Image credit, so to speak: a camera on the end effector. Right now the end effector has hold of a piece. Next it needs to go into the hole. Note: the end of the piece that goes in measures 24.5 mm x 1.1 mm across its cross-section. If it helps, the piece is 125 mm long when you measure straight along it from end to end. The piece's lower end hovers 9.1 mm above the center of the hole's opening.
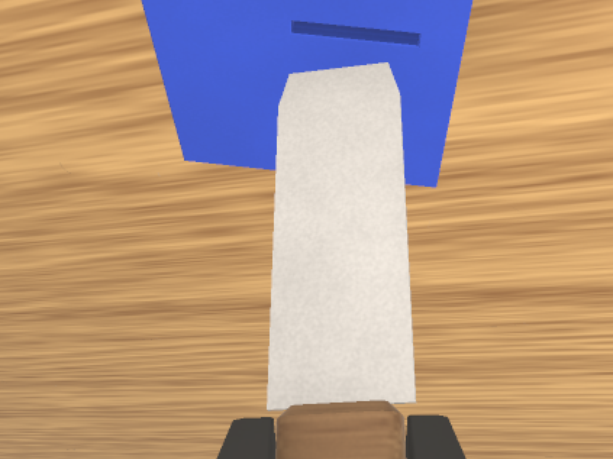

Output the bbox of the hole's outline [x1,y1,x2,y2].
[290, 21, 419, 46]

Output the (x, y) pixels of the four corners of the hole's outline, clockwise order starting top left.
(290, 21), (419, 34), (417, 46), (291, 33)

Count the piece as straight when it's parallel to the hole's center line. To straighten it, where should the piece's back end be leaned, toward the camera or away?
It should be leaned toward the camera.

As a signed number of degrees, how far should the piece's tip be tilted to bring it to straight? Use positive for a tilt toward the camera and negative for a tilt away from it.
-8°

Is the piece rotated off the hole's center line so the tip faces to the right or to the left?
left

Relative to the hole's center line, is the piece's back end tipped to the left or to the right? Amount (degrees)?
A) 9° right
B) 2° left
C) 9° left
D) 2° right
A

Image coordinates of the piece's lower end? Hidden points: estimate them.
(338, 68)

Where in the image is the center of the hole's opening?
(354, 34)

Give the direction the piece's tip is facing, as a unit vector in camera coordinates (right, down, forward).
[-0.02, -0.89, 0.45]

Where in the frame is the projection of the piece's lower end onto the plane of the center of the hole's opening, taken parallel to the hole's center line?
(344, 38)

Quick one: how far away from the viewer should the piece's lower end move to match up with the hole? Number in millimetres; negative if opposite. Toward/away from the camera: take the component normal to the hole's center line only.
-2

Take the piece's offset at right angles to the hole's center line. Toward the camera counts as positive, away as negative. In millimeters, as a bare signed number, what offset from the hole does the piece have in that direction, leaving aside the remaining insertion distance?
-2

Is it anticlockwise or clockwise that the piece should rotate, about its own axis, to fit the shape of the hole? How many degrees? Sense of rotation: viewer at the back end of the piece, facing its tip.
11° clockwise

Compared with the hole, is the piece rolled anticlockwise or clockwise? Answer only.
anticlockwise

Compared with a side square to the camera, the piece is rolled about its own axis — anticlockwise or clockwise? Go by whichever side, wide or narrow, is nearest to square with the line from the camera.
anticlockwise

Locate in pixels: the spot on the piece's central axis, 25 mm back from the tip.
(339, 176)
